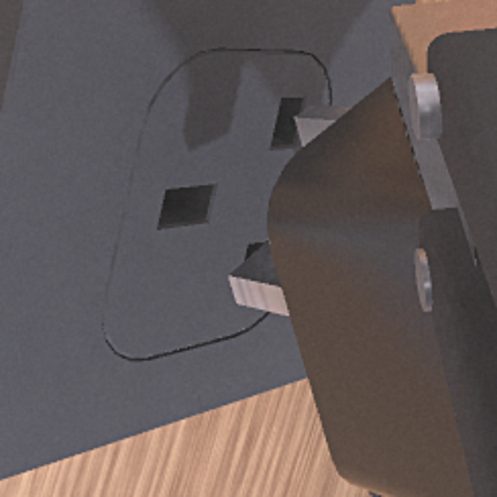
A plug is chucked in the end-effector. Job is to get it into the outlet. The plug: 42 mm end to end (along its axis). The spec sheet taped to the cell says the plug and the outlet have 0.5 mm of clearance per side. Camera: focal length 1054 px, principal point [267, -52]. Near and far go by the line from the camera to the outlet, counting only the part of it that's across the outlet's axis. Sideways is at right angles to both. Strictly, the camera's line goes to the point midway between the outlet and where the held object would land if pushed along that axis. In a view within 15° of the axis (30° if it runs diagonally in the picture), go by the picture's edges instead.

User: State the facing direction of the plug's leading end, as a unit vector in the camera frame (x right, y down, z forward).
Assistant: [-0.75, 0.05, 0.66]

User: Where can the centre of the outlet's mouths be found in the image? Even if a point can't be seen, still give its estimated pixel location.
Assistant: [227, 200]

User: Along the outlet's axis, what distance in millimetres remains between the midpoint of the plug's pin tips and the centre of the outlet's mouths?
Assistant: 11 mm

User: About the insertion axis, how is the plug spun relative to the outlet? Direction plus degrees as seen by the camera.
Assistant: CCW 25°

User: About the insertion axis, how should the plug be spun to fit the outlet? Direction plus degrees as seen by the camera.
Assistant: CW 25°

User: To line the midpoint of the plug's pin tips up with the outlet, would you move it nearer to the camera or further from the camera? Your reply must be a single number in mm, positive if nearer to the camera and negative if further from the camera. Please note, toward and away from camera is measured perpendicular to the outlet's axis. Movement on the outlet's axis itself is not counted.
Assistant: 1

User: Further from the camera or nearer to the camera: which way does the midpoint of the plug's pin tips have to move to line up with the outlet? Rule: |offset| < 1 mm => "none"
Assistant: none

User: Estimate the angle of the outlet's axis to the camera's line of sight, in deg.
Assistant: 51

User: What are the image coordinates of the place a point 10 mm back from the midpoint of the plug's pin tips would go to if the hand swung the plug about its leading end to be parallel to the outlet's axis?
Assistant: [342, 270]

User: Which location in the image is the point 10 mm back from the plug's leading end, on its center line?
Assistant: [345, 250]

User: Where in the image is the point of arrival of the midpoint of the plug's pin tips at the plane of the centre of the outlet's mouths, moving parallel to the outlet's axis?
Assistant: [226, 207]

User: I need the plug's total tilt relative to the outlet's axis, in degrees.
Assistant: 15
